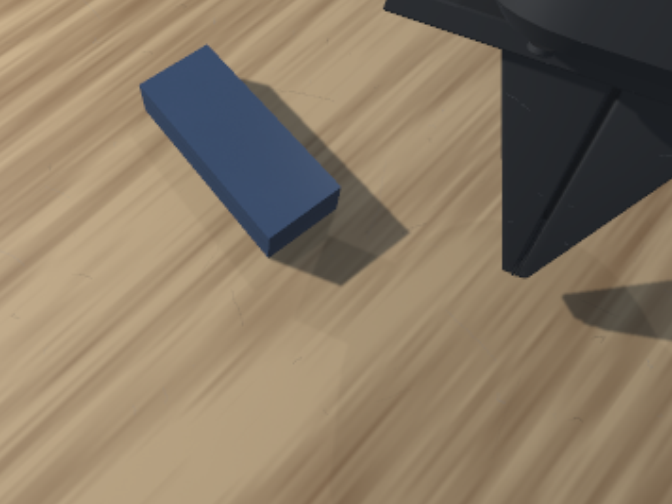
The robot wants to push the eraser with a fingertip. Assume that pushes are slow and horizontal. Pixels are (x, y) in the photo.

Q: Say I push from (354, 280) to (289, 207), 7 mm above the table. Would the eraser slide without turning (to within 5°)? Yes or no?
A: Yes
